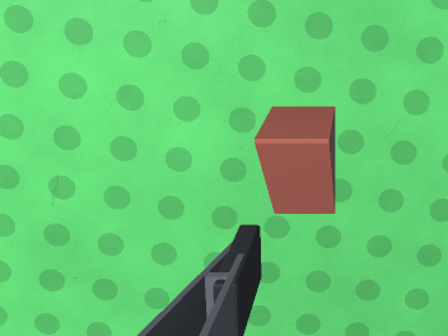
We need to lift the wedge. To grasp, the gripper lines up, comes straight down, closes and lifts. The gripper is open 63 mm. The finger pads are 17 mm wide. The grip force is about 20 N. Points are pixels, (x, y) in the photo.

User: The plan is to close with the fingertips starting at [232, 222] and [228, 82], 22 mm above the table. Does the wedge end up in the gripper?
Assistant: No
